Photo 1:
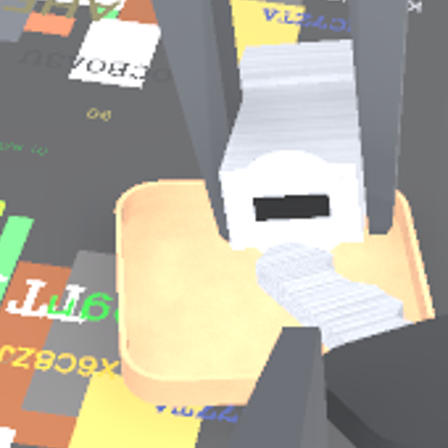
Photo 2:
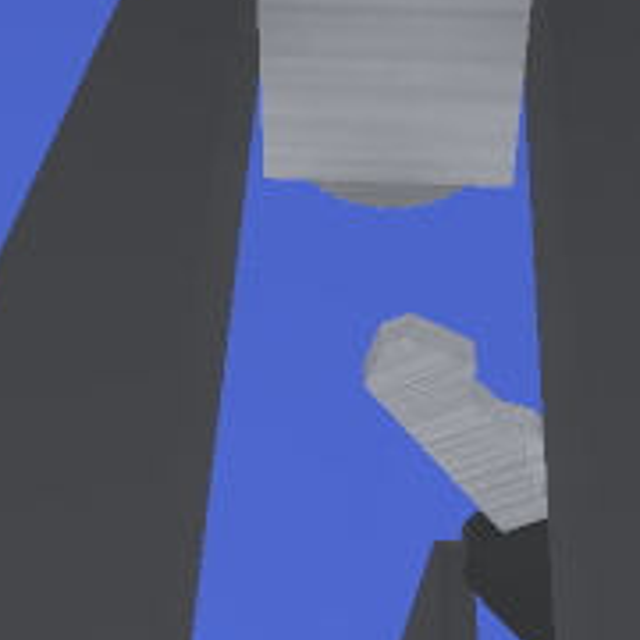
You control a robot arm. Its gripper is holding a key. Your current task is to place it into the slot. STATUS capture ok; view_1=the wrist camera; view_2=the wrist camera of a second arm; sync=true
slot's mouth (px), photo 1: (291, 207)
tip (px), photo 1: (281, 254)
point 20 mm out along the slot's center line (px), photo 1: (275, 283)
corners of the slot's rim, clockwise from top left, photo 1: (252, 197), (328, 192), (331, 217), (255, 221)
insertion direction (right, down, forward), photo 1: [0.04, -0.61, 0.79]
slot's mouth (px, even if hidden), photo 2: (389, 126)
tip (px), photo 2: (395, 332)
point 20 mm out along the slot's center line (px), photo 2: (383, 306)
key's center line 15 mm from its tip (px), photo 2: (489, 436)
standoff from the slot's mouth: 19.1 mm
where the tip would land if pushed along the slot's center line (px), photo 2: (402, 159)
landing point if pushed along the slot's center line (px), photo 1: (296, 183)
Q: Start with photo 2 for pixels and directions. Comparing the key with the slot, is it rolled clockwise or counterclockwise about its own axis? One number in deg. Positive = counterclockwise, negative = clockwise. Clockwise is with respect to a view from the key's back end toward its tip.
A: -3
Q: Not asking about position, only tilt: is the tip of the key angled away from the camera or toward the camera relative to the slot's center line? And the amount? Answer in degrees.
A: away, 1°
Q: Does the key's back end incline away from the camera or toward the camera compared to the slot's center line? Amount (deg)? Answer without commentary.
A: toward, 1°
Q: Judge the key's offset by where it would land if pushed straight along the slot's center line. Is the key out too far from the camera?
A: No
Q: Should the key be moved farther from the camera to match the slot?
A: Yes
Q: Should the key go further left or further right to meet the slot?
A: left
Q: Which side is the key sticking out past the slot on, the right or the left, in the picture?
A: right
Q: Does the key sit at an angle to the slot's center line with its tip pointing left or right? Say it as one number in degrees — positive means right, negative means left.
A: -31
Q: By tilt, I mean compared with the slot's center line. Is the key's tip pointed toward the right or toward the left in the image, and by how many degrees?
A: Toward the left, 31°
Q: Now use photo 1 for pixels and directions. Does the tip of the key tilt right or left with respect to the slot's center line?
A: left
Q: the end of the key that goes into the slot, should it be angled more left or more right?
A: right
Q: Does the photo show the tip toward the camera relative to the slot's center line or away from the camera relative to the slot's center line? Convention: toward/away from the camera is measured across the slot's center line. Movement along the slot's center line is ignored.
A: toward
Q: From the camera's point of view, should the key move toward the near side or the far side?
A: Toward the far side.
